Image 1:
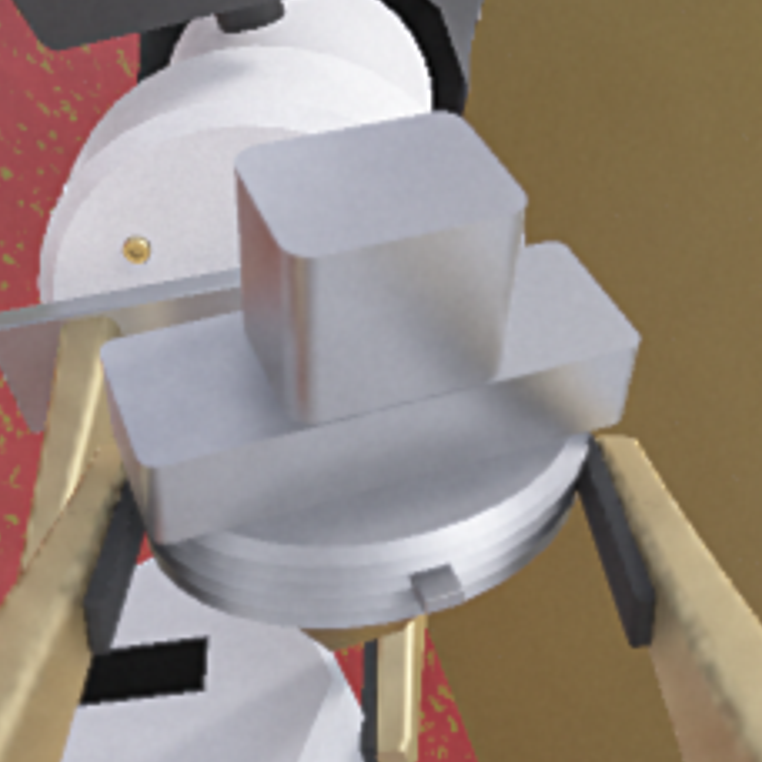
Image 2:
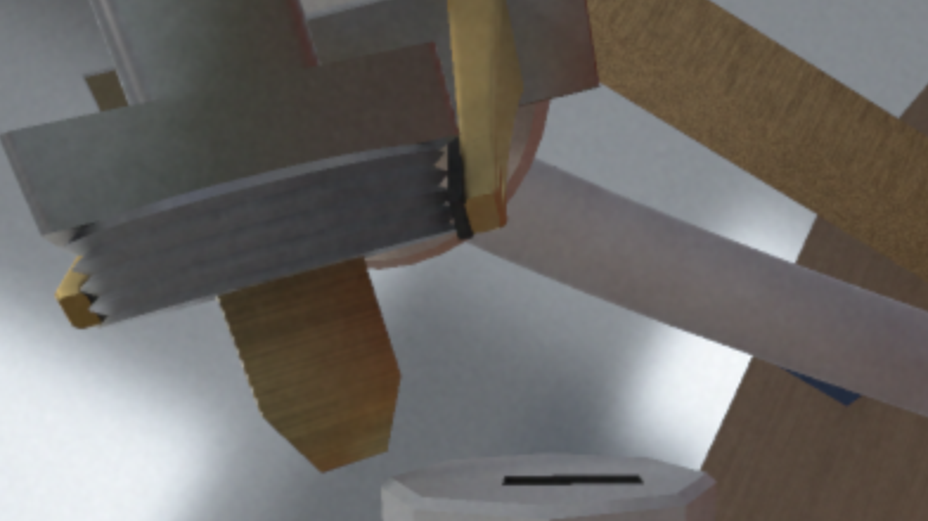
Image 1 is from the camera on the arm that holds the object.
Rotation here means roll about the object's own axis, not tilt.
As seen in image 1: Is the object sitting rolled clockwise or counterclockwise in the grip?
Counterclockwise
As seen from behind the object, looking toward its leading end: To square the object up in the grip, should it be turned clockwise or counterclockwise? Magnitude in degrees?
Clockwise, 21 degrees
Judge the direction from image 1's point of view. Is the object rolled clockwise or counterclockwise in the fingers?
Counterclockwise
